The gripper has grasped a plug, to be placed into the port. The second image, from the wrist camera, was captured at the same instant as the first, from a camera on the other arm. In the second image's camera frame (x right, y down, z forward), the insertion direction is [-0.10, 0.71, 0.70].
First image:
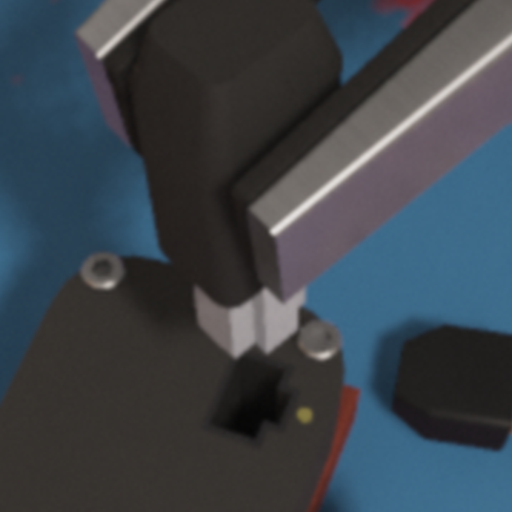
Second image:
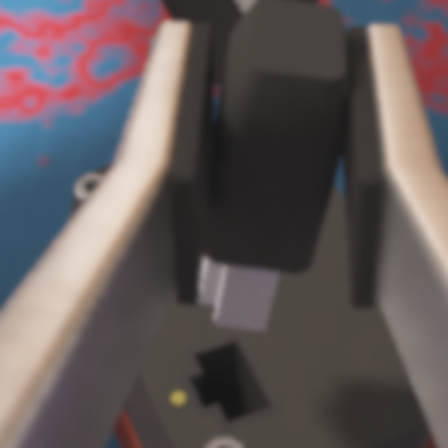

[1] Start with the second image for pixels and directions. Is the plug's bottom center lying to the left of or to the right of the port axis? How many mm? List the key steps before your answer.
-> Bottom at [241, 294], port at [231, 380]
Gap along the axis ≈ 20.6 mm
Pushed straight in, it lands at [226, 379]
Its miss has a component of 5.2 px to the left
Scale that way ≈ 6.91 px/mm
Offset = 5.2 / 6.91 = 0.8 mm
So: left, 0.8 mm

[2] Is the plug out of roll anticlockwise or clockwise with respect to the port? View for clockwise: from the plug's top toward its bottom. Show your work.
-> Across its bottom, its midline runs from [208, 290] to [274, 298]
Matched to the port, that would run from [211, 303] to [270, 285]
So it's rolled about 28° clockwise
So: clockwise

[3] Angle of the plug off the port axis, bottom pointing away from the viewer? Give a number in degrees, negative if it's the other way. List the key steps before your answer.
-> If it were straight, the plug would be seen about 37° from end-on
It's seen about 39° from end-on
Its top leans 39 - 37 = 2° away from the viewer, so its bottom points toward the viewer
So: -2
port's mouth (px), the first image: [247, 397]
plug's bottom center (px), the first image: [252, 314]
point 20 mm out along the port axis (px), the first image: [249, 312]
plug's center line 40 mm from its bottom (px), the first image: [234, 60]
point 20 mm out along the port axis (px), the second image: [246, 298]
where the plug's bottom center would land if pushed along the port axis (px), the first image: [250, 401]

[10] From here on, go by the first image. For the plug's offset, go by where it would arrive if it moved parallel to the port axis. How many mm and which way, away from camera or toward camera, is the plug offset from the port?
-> 0.7 mm toward the camera.

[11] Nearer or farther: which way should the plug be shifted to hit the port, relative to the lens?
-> Farther
